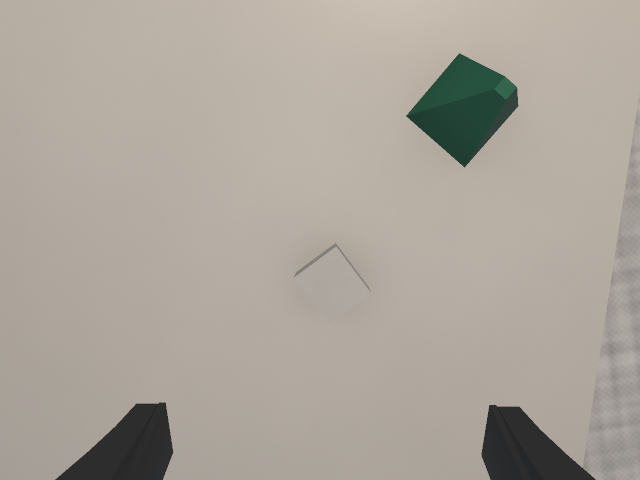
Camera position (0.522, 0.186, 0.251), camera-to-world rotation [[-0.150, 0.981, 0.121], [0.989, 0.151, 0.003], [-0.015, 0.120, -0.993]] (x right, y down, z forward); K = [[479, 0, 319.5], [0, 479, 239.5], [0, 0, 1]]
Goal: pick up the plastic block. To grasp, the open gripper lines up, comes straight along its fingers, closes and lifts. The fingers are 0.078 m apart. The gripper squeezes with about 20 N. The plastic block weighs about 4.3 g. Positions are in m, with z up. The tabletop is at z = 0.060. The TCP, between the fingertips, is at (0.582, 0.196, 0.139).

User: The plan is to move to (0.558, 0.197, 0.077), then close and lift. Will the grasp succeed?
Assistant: No

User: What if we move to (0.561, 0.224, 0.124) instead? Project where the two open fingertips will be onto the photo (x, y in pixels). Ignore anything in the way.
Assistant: (299, 342) and (585, 344)

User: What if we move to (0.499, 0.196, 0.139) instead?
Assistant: (211, 84) and (555, 84)

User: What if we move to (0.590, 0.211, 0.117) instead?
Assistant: (244, 419) and (507, 421)

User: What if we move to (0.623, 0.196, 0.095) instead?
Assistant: (198, 470) and (420, 472)

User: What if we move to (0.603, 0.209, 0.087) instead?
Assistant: (247, 411) and (462, 413)

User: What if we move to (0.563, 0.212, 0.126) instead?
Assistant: (255, 344) and (545, 345)
